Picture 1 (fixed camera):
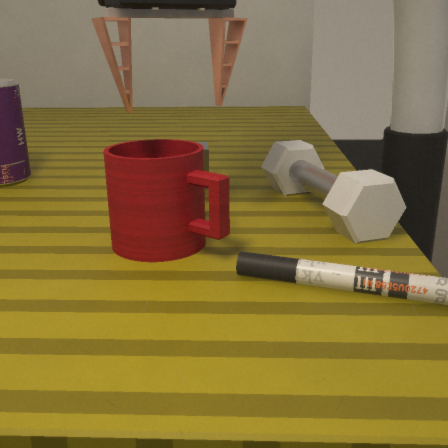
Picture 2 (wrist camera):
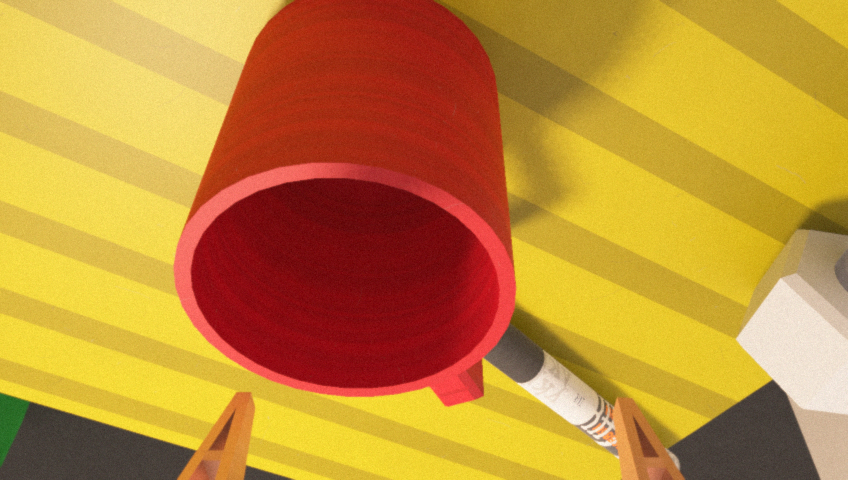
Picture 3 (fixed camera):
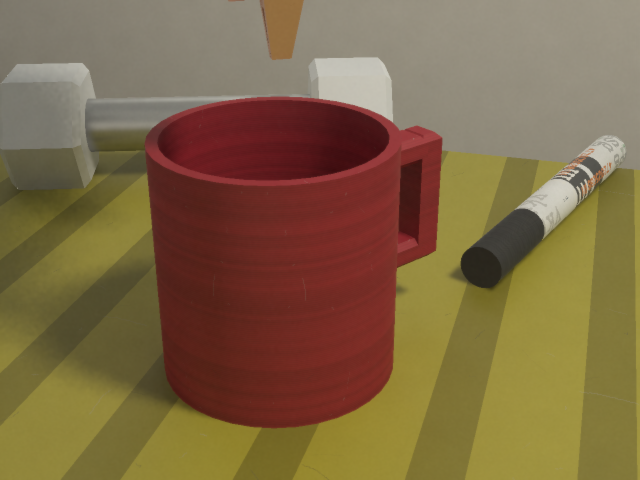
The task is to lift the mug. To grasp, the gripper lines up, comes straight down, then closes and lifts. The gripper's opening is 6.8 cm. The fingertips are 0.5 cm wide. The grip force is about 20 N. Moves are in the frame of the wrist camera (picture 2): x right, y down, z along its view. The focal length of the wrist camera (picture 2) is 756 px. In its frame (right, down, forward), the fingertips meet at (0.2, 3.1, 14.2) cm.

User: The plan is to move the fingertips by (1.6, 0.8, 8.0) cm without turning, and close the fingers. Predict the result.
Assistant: It slips out as the fingers close.
